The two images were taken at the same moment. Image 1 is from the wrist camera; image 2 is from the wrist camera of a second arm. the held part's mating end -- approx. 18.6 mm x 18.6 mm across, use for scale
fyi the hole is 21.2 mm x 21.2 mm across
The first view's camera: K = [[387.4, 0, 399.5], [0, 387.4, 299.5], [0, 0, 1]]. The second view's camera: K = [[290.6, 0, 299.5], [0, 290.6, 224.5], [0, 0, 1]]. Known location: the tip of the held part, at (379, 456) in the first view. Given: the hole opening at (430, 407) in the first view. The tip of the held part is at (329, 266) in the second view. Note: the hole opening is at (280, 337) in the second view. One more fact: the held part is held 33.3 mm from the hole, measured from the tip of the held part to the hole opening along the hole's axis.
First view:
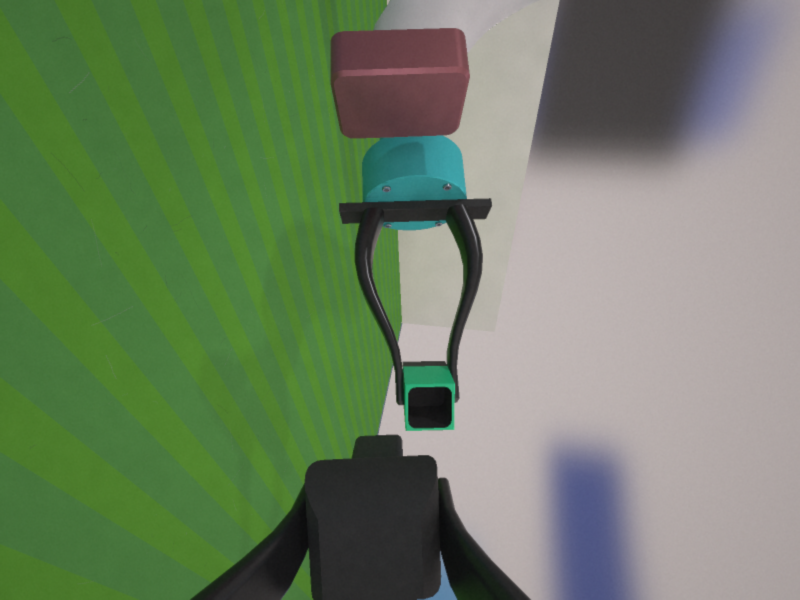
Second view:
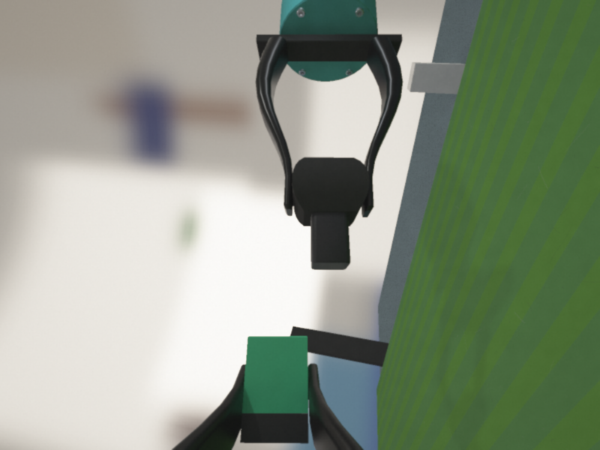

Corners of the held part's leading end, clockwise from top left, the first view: (356, 436), (400, 434), (402, 477), (358, 479)
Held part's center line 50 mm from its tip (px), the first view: (372, 544)
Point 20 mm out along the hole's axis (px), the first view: (434, 427)
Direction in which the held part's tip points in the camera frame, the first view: [-0.02, -0.07, 1.00]
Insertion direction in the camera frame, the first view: [-0.02, -0.16, 0.99]
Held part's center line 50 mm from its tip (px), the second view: (327, 177)
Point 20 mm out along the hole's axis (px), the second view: (281, 291)
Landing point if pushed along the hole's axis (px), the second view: (333, 338)
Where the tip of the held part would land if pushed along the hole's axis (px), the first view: (381, 418)
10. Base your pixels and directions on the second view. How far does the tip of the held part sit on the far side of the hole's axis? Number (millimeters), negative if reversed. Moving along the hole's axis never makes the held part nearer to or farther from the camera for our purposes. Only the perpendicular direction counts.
4.8
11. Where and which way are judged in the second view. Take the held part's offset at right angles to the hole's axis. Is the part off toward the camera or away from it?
away
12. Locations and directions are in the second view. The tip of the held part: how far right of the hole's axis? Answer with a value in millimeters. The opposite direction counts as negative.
23.5
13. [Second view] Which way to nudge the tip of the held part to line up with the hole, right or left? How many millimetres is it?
Left, 23.5 mm
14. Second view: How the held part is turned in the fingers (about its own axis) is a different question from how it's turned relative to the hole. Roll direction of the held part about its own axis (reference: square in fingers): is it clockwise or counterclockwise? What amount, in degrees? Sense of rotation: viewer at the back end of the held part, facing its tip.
Counterclockwise, 2 degrees
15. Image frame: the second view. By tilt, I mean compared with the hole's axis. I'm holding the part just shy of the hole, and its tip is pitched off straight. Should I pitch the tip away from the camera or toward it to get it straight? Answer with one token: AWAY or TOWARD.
TOWARD
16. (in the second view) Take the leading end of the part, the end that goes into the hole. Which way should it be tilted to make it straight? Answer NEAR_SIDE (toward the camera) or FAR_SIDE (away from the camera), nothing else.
NEAR_SIDE
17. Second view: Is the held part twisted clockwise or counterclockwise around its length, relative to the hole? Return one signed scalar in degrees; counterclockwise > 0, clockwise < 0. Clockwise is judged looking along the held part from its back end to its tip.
1
